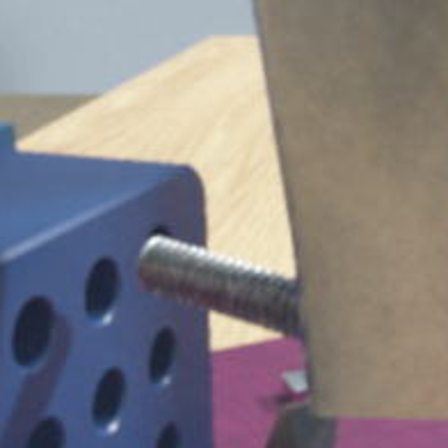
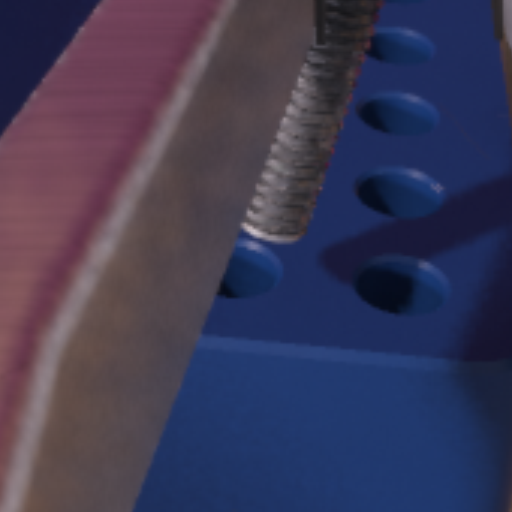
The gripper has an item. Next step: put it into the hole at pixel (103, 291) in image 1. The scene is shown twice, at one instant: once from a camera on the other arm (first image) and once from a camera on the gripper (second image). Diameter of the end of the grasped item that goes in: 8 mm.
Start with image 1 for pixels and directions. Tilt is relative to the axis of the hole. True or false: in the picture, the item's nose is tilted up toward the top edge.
True
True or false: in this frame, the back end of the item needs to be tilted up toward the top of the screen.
True
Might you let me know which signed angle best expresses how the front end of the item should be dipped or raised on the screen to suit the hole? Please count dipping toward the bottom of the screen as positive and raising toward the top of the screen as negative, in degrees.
+9°
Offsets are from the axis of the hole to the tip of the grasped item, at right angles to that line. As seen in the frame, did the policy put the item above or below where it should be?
Above
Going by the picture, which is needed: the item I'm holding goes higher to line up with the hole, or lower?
lower
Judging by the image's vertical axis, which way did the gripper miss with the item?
Up
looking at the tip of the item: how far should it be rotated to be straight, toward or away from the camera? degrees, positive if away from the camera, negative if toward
-8°
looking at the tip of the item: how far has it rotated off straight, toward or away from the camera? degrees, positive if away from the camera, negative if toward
+8°
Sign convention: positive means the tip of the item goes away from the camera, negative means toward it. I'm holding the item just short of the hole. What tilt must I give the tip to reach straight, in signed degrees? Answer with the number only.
-8
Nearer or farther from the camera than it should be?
nearer
